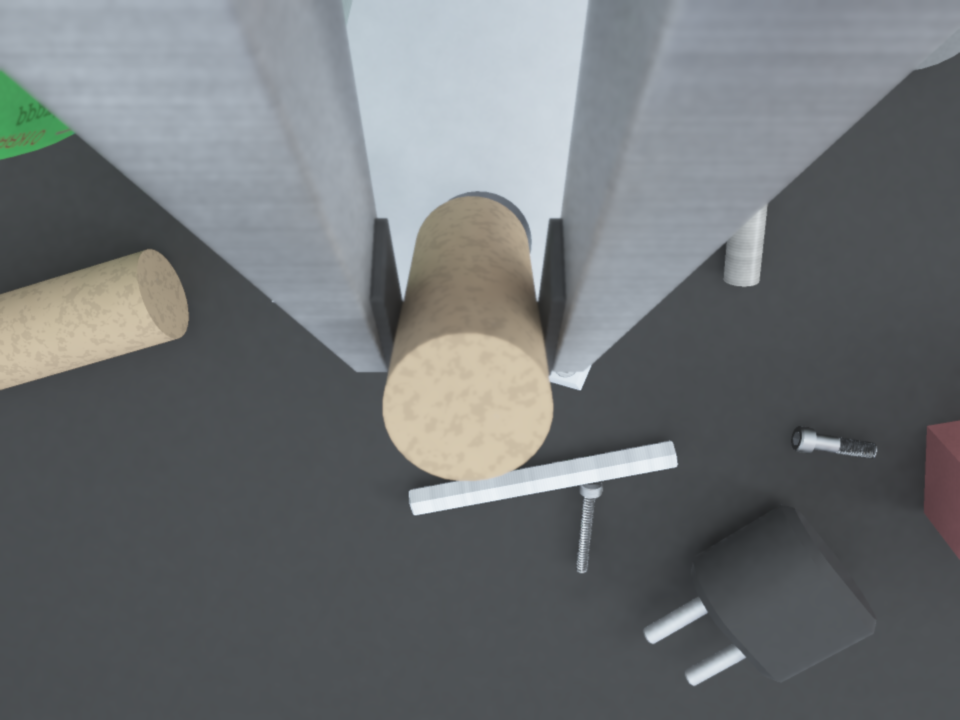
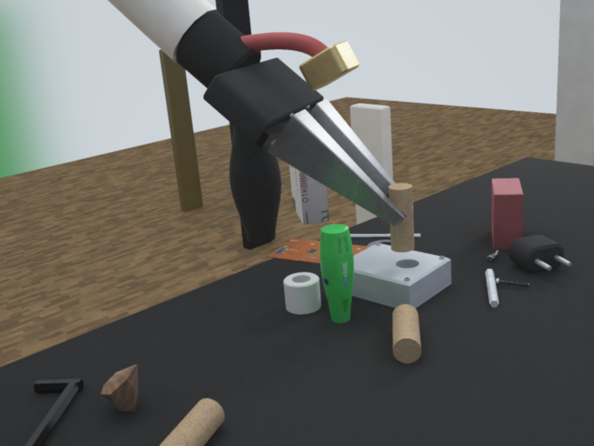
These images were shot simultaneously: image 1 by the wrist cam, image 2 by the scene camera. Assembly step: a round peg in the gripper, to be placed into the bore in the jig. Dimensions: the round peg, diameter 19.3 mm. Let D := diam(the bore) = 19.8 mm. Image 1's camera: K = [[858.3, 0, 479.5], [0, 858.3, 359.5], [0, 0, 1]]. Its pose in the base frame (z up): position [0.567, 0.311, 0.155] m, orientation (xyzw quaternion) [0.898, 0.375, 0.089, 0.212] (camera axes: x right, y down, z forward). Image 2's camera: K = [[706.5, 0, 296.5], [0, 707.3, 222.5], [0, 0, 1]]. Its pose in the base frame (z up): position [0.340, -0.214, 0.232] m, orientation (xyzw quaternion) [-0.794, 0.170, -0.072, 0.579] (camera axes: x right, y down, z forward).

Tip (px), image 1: (471, 252)
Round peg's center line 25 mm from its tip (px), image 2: (401, 219)

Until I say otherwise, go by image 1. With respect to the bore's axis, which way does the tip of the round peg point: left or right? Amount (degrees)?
0 degrees
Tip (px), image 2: (402, 248)
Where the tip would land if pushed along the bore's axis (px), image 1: (472, 226)

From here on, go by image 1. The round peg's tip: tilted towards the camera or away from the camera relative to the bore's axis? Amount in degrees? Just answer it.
0 degrees
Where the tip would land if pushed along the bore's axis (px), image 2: (403, 263)
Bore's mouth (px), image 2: (407, 263)
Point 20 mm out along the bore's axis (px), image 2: (406, 241)
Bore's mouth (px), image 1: (478, 243)
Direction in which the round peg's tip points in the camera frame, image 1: [0.00, -0.45, 0.89]

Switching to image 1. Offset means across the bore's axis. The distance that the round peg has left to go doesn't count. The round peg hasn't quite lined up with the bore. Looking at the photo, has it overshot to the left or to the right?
It has overshot to the left.

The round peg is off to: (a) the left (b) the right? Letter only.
a

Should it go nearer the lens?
No

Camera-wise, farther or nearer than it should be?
Nearer
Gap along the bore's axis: 14.0 mm
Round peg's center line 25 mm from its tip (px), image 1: (470, 310)
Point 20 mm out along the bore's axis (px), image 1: (478, 283)
